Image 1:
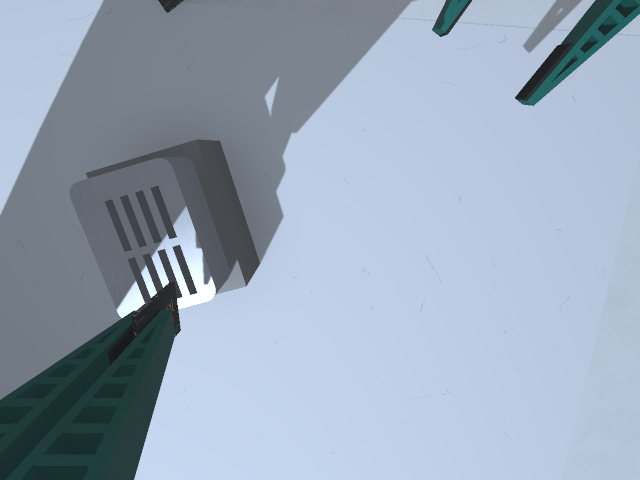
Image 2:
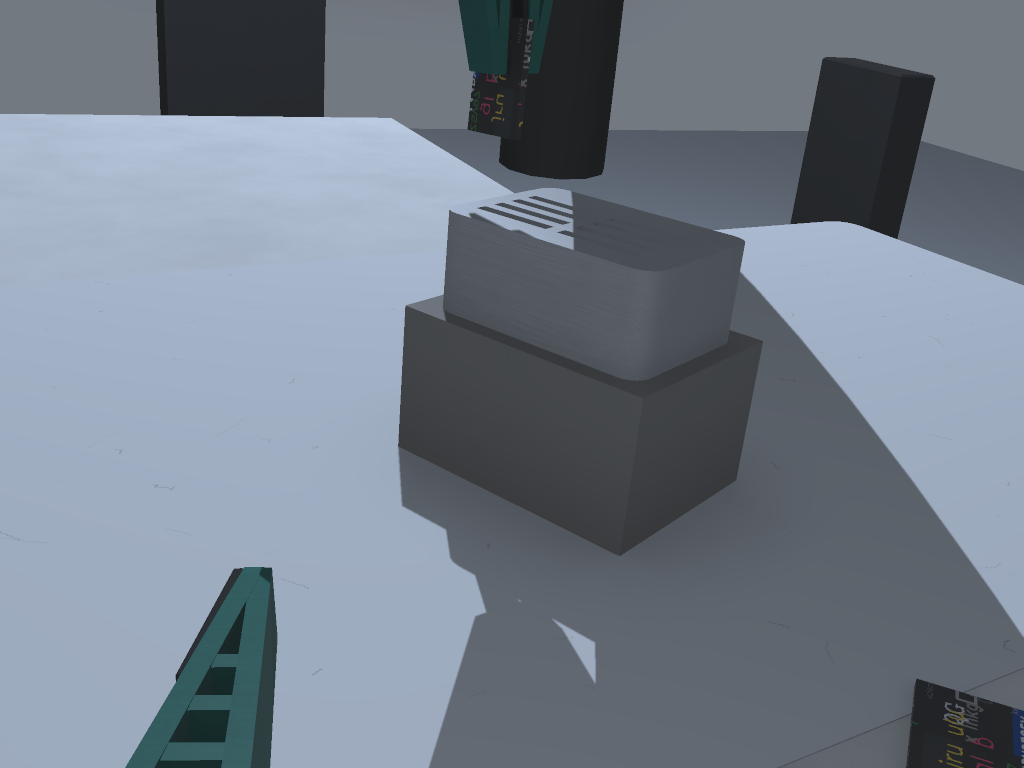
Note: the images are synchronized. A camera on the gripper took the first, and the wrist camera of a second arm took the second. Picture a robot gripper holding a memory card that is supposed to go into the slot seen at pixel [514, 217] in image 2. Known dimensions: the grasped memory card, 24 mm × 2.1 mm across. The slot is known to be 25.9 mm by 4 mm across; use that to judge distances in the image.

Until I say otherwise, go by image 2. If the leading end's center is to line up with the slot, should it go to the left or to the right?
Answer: right

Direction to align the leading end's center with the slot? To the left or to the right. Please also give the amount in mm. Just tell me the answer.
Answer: right, 8.1 mm

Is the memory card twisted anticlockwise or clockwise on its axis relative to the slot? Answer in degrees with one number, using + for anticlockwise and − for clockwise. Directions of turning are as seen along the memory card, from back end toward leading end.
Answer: -15.5

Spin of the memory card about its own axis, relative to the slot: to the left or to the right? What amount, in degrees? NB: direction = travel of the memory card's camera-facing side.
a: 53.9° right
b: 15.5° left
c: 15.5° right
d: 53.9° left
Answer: b

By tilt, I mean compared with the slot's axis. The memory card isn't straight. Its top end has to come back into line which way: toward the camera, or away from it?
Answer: toward

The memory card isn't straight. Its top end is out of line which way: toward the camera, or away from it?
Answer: away

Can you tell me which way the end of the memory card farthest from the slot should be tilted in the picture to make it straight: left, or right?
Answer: Left

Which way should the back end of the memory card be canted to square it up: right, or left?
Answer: It should be canted left.

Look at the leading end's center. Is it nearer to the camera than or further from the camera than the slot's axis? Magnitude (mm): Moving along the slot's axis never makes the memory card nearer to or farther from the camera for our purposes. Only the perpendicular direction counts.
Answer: further, 7.1 mm

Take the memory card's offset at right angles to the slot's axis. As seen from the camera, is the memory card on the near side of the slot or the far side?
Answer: far
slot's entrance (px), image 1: (185, 270)
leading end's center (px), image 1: (175, 306)
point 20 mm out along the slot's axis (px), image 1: (169, 283)
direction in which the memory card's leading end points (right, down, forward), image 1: [0.12, -0.29, 0.95]
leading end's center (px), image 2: (493, 135)
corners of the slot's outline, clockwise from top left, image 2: (476, 207), (485, 206), (554, 226), (545, 228)
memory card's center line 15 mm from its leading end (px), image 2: (499, 80)
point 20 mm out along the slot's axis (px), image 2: (520, 147)
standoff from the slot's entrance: 21.4 mm
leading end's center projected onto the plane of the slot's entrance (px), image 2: (487, 208)
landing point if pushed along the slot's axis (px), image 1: (191, 290)

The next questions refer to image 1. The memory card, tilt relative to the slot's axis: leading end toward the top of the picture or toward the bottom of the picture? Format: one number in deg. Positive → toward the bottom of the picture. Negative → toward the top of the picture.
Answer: -4.5

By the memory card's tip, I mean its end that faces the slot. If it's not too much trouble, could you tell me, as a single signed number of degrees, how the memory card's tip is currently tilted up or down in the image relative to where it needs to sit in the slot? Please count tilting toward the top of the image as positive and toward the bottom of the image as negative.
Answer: +4.5°

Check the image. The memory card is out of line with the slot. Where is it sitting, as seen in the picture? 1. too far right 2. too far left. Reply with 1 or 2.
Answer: 1

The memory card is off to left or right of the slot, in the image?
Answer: Right
